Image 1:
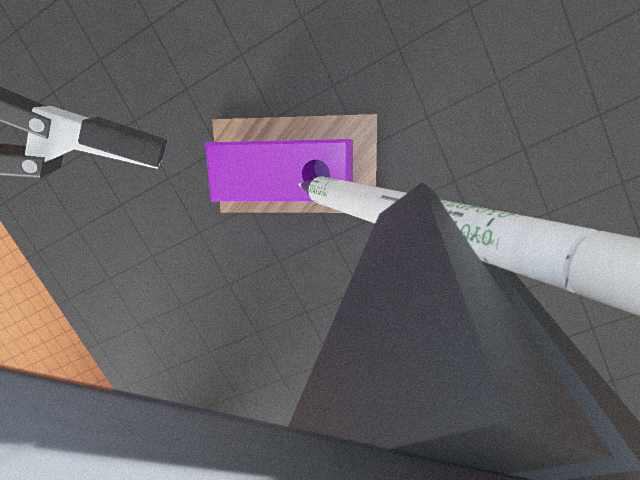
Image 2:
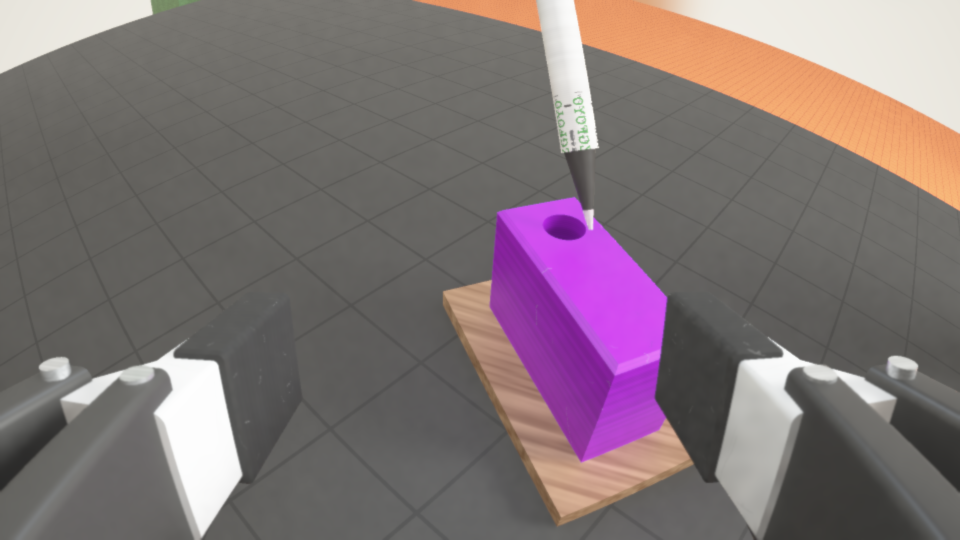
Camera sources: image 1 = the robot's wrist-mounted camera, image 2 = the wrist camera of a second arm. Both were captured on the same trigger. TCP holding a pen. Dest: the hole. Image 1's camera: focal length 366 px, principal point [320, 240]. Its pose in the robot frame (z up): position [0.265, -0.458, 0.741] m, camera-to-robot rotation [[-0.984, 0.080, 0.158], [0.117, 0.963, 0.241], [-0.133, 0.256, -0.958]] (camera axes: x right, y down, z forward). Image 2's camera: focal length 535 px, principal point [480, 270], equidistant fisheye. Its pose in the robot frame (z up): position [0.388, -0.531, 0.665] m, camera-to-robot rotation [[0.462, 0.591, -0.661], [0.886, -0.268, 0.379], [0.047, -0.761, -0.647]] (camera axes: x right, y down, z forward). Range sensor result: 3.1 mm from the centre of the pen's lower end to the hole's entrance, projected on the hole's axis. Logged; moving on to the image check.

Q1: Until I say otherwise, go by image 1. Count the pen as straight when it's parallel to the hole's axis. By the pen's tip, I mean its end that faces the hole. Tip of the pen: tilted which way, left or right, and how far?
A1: 33° to the left

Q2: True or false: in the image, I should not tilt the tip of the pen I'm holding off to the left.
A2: True

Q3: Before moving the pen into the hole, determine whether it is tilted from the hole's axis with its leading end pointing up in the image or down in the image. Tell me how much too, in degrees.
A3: 0°

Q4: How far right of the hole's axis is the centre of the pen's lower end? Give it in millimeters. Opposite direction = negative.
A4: -6.9

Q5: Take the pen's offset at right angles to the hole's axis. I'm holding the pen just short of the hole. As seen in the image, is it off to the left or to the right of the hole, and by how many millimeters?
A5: To the left, 6.9 mm

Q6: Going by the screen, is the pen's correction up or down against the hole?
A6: The correction is up on the screen.

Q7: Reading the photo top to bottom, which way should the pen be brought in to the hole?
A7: Toward the top
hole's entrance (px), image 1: [315, 174]
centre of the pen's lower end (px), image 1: [299, 184]
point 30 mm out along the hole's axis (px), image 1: [304, 180]
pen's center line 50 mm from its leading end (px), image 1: [357, 199]
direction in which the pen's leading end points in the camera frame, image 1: [-0.43, -0.24, 0.87]
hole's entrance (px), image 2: [564, 227]
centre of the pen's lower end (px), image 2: [590, 229]
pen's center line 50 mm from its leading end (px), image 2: [564, 54]
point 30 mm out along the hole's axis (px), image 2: [579, 134]
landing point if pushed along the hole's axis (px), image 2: [588, 238]
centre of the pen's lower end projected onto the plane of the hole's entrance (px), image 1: [300, 183]

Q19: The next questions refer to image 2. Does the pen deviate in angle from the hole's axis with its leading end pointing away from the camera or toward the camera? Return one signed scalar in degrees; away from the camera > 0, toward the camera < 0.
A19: -28

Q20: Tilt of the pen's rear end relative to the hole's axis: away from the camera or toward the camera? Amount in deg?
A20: away, 28°

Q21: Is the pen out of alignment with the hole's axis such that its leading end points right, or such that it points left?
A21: right

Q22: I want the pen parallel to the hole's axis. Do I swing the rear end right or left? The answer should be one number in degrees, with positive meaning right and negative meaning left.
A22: 18
